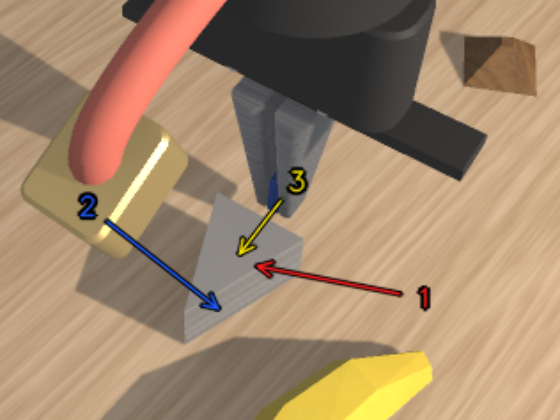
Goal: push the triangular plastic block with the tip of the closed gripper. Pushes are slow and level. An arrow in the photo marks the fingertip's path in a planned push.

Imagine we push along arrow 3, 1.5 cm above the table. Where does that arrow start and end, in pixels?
From (281, 200) to (239, 253)

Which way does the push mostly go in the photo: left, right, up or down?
down

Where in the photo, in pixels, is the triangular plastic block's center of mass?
(234, 263)

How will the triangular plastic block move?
It slides along with almost no turn.
